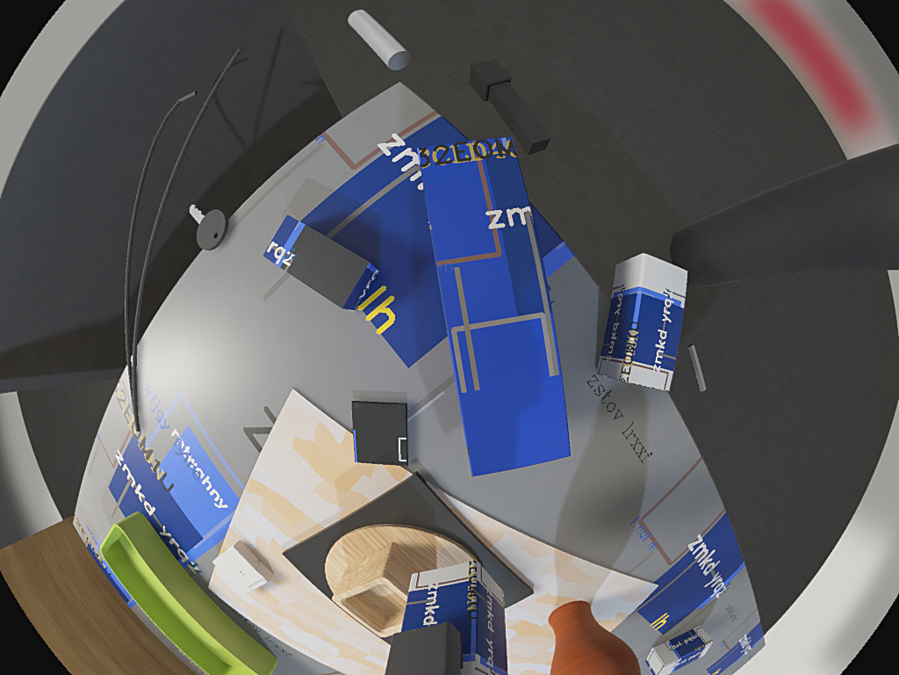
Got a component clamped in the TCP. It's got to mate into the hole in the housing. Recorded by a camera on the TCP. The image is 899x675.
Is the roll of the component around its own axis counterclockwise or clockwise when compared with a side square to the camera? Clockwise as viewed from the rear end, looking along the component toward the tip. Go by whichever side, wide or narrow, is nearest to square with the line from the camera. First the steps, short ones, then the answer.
Across its tip, its midline runs from (428, 590) to (491, 577)
Square to the camera, that would run from (423, 582) to (494, 585)
So it's rolled about 28° counterclockwise
So: counterclockwise
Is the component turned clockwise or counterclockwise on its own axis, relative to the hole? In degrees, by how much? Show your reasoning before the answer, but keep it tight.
Across its tip, its midline runs from (428, 590) to (491, 577)
Matched to the hole, that would run from (431, 593) to (488, 574)
So it's rolled about 11° clockwise
So: 11 degrees clockwise
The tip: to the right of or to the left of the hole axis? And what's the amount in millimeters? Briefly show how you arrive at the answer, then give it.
Tip at (458, 584), hole at (382, 611)
Gap along the axis ≈ 13.1 mm
Pushed straight in, it lands at (458, 566)
Its miss has a component of 69.2 px right
Scale that way ≈ 2.02 px/mm
Offset = 69.2 / 2.02 = 34.3 mm
So: 34.3 mm right
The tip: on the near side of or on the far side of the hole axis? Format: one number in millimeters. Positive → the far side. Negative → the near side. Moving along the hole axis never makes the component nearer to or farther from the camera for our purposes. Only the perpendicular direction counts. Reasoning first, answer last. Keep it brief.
Tip at (458, 584), hole at (382, 611)
Gap along the axis ≈ 13.1 mm
Pushed straight in, it lands at (458, 566)
Its miss has a component of 54.1 px to the near side
Scale that way ≈ 1.24 px/mm
Offset = 54.1 / 1.24 = 43.6 mm
So: -43.6
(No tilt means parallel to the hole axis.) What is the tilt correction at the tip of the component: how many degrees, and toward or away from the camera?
13° away from the camera
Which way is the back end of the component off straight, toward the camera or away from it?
Away from the camera, by 13°.
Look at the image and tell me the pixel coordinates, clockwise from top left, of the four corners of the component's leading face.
(410, 573), (476, 559), (504, 592), (444, 605)
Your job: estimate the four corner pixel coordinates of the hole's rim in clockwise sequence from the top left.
(342, 601), (383, 585), (423, 617), (381, 632)
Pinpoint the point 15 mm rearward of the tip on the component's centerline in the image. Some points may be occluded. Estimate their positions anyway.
(457, 612)
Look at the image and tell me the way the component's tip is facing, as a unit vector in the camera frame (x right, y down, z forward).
[0.05, -0.21, 0.98]
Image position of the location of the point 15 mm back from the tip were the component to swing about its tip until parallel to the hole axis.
(459, 608)
